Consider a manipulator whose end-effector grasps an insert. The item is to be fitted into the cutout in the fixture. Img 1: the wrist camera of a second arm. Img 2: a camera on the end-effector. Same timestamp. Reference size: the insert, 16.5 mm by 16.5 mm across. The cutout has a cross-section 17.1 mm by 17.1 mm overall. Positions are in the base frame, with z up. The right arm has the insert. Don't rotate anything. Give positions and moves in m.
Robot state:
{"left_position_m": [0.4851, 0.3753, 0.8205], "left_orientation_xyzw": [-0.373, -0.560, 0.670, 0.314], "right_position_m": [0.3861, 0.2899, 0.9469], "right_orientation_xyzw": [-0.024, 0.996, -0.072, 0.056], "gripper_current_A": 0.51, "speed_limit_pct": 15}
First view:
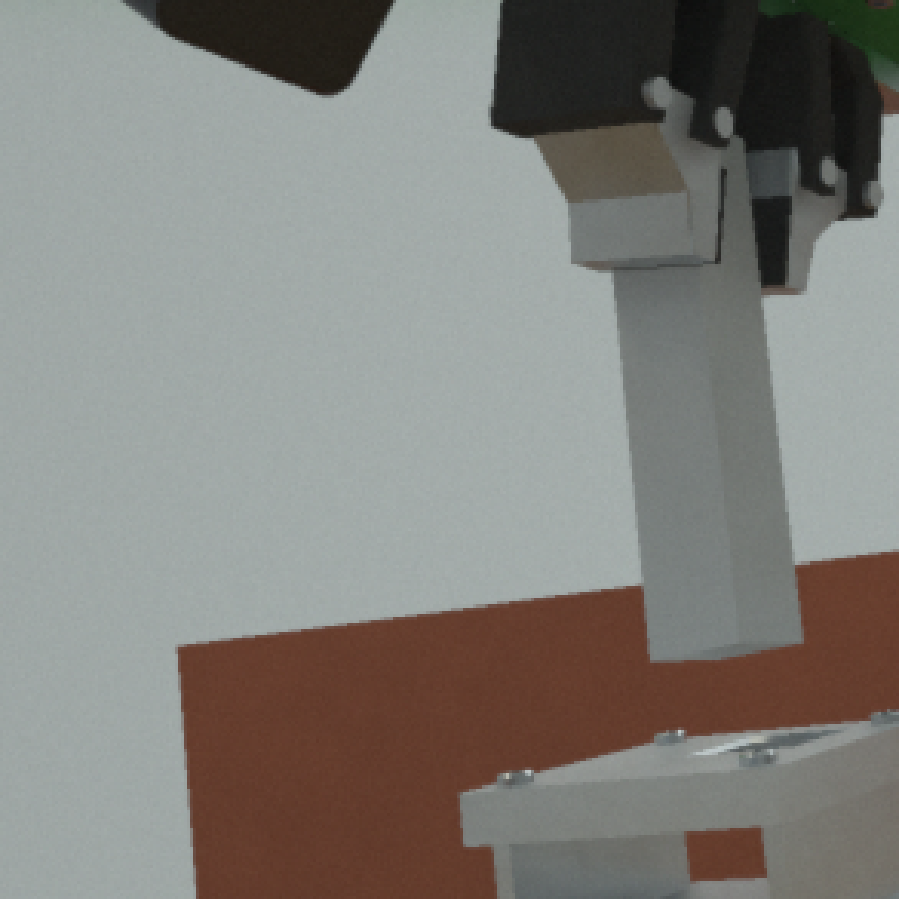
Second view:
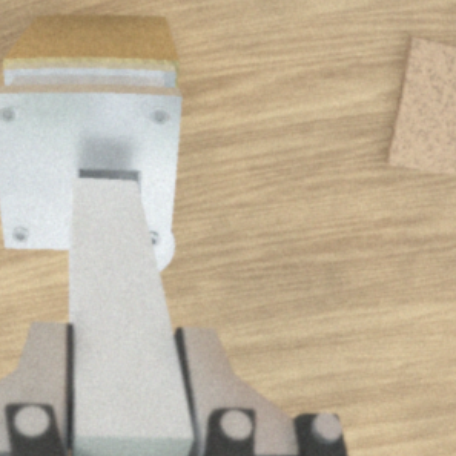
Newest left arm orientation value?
[-0.373, -0.560, 0.670, 0.314]

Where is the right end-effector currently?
[0.3861, 0.2899, 0.9469]
